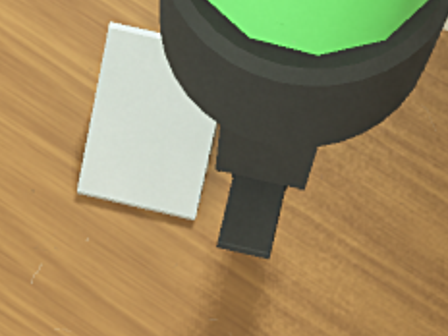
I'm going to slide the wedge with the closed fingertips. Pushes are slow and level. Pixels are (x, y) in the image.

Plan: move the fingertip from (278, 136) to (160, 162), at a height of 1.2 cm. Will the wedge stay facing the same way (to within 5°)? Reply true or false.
false
